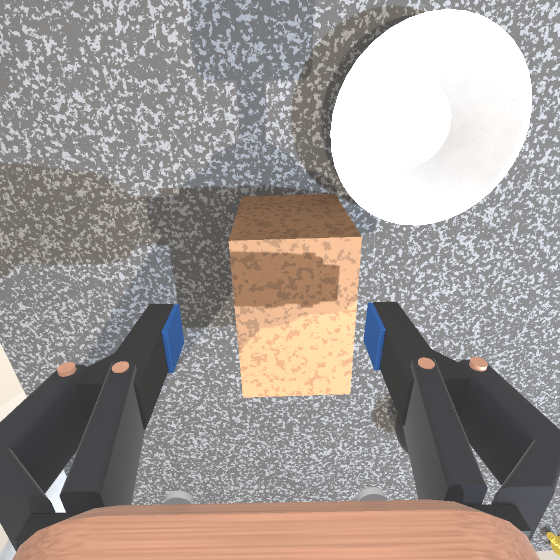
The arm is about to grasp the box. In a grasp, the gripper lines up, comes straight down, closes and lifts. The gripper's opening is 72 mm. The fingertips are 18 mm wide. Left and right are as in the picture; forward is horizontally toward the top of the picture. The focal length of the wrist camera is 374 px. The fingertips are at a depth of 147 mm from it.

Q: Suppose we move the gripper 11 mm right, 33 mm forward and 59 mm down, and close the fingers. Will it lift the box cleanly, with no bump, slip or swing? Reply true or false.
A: false

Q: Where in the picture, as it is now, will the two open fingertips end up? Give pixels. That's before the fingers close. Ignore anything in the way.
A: (222, 201) and (367, 201)

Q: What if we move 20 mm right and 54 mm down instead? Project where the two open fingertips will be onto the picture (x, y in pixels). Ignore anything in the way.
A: (243, 266) and (380, 265)

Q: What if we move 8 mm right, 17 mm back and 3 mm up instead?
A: (204, 362) and (382, 360)

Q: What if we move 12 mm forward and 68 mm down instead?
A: (206, 234) and (339, 233)

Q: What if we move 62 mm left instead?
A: (23, 325) and (208, 323)
